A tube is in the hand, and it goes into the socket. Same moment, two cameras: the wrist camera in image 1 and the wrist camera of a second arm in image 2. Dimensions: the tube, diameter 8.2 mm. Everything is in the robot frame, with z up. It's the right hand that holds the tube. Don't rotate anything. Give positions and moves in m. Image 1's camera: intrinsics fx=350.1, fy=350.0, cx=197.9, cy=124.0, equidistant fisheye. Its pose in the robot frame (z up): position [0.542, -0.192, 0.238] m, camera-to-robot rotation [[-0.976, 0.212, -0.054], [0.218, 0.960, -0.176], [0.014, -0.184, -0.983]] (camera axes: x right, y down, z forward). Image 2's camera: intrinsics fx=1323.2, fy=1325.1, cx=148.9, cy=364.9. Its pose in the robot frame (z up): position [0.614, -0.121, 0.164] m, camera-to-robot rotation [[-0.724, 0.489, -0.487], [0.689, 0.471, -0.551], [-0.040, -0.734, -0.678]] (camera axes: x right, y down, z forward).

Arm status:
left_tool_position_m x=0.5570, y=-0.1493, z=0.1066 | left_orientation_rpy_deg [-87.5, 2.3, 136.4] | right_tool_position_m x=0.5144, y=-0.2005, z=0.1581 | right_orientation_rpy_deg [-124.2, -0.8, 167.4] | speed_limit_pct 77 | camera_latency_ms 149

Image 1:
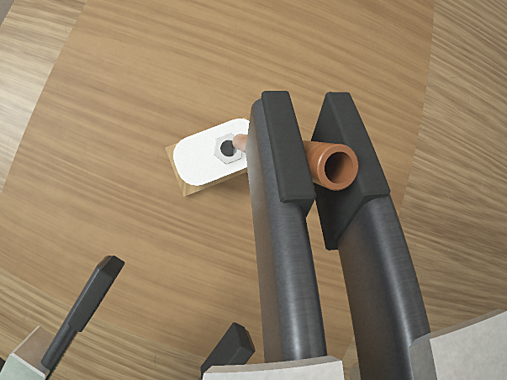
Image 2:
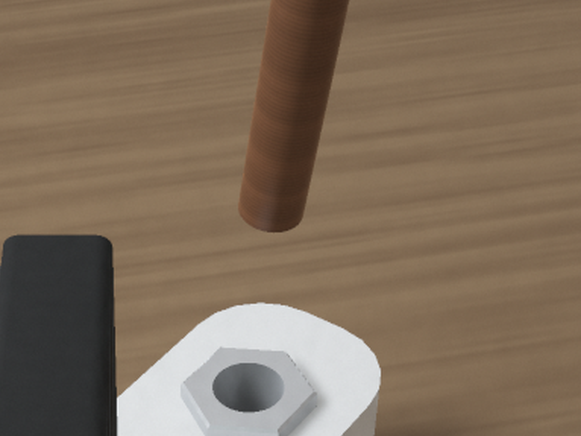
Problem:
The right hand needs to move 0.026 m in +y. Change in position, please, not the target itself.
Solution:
x=0.0000, y=0.0260, z=0.0000
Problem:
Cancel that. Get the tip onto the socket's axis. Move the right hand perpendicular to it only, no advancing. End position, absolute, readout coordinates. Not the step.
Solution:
x=0.5172, y=-0.2012, z=0.1581
